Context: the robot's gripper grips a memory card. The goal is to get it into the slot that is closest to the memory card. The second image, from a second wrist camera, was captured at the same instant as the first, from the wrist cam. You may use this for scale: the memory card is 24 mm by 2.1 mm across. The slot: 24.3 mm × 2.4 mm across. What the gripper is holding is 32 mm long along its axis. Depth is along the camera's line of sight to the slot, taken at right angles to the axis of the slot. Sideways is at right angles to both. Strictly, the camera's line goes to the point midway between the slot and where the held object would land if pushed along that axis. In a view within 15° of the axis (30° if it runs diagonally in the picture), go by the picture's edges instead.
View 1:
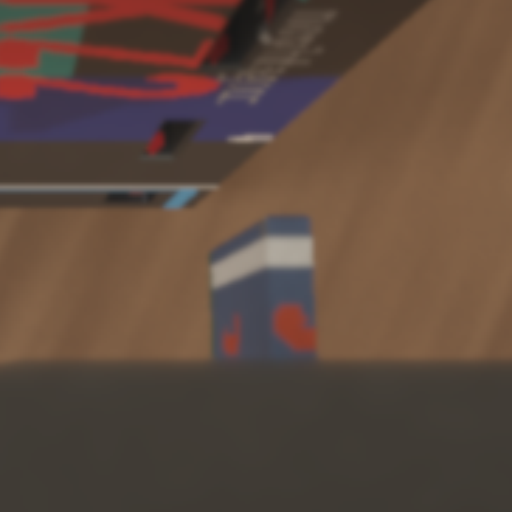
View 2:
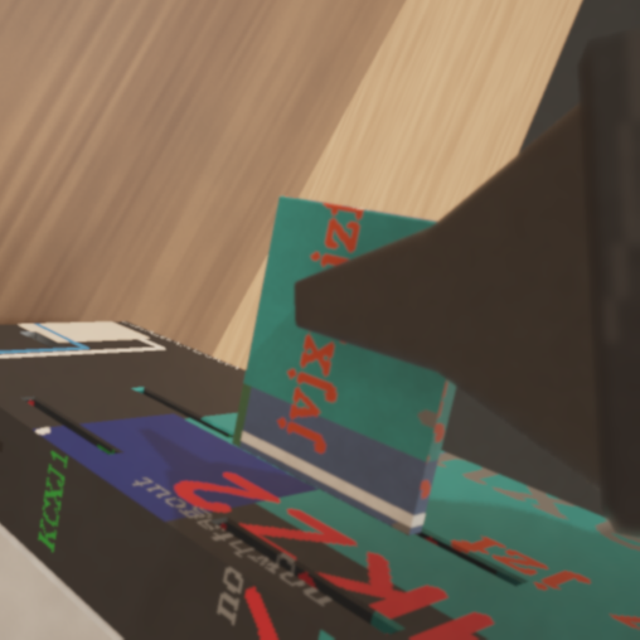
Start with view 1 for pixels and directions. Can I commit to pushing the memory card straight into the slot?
Yes. It's lined up and straight, so push it straight in.

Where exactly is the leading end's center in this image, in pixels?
[253, 234]

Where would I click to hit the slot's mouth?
[247, 34]

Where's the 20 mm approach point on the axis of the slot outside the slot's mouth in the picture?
[261, 413]

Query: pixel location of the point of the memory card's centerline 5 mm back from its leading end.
[256, 330]

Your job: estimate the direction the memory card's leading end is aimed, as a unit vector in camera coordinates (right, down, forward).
[0.00, -0.96, 0.27]

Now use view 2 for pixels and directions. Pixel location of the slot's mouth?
[297, 569]

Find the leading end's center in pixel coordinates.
[316, 484]

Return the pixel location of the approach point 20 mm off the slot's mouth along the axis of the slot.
[331, 409]

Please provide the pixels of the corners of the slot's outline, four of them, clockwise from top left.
[214, 521], [227, 518], [400, 627], [386, 632]

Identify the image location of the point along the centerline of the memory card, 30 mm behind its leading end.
[371, 229]

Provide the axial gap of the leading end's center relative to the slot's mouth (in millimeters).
11 mm

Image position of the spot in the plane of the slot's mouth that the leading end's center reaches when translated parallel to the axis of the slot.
[298, 569]

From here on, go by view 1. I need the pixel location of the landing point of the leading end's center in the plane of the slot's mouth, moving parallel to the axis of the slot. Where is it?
[245, 34]
